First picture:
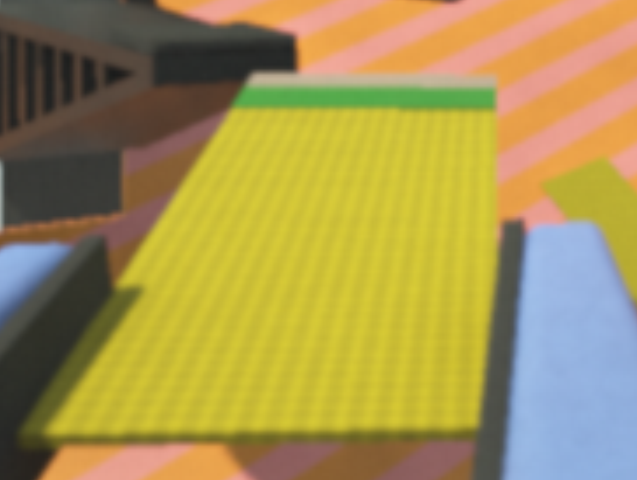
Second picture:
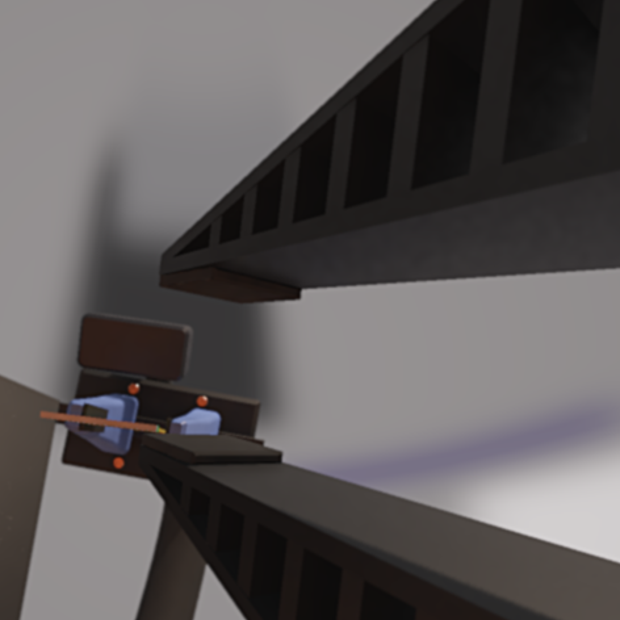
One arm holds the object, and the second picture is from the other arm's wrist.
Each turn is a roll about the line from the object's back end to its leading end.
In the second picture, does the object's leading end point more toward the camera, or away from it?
toward
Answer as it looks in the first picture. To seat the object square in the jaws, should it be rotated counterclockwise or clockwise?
counterclockwise
